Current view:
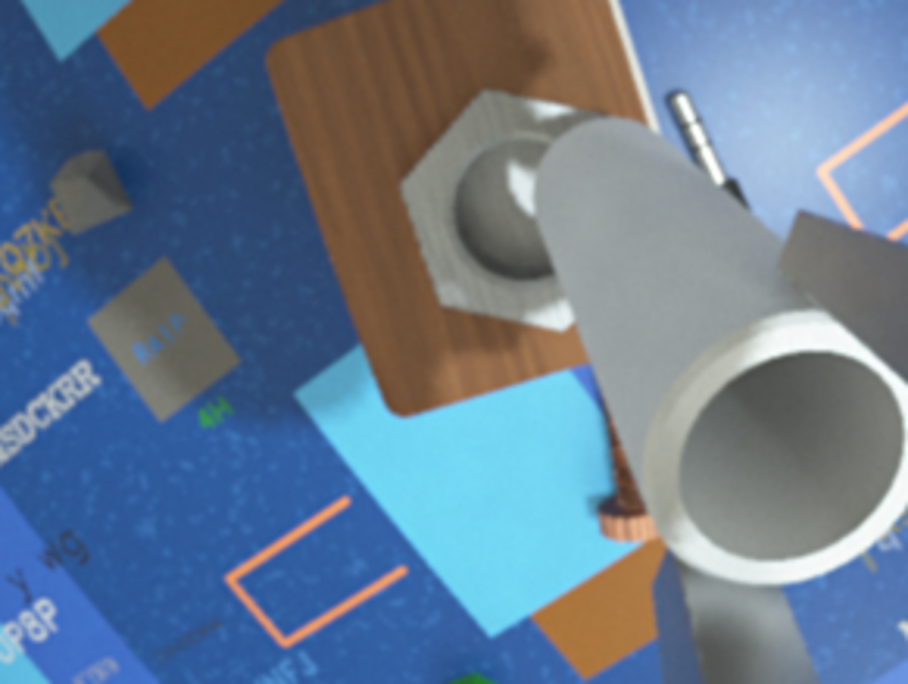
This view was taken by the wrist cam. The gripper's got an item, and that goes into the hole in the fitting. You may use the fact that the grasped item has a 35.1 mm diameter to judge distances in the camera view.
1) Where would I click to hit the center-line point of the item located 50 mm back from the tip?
[656, 260]

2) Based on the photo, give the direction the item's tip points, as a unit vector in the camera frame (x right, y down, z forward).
[-0.13, -0.28, 0.95]

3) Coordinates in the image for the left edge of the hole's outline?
[452, 212]

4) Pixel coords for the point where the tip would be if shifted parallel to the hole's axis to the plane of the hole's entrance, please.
[607, 186]

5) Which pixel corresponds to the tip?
[609, 194]

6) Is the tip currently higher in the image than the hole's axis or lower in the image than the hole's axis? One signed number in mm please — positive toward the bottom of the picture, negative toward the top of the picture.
-6.2

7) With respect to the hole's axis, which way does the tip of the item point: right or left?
left

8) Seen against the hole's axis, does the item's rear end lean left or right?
right

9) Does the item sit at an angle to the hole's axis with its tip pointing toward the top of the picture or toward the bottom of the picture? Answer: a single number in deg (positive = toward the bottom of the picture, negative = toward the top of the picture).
-8

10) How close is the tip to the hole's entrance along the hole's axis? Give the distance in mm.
Can't tell exactly from nearly end-on: about 0 to 24 mm. A look from the side would settle it.

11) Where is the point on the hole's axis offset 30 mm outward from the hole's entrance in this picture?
[517, 227]

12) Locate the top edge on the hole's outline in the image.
[523, 139]

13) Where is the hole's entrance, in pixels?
[524, 211]

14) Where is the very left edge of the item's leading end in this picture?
[532, 197]

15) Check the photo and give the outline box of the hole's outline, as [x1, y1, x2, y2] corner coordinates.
[452, 139, 595, 282]
